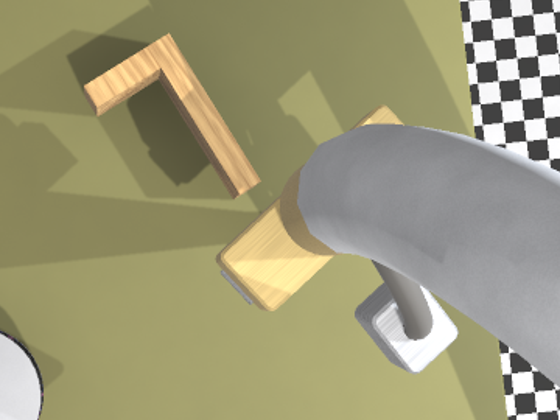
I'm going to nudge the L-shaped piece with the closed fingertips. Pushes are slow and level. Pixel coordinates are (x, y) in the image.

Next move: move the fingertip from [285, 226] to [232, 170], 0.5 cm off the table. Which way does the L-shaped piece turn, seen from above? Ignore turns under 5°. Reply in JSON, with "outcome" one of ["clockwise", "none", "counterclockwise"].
{"outcome": "none"}
